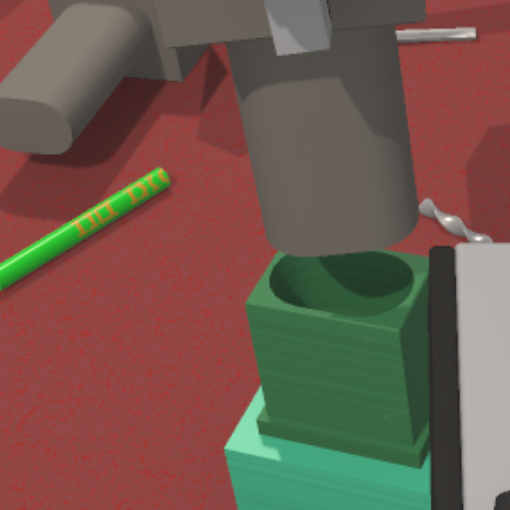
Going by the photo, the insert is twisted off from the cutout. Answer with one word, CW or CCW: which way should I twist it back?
CW

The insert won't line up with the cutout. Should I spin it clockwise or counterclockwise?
Spin it 22° clockwise.

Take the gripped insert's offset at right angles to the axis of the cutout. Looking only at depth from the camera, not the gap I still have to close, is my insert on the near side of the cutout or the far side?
It's on the near side.

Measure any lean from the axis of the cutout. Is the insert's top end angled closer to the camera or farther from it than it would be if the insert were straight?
It's angled closer to the camera.

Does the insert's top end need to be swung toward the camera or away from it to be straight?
The top end needs to be swung away from the camera.

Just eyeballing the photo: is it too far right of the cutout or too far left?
It's too far right.
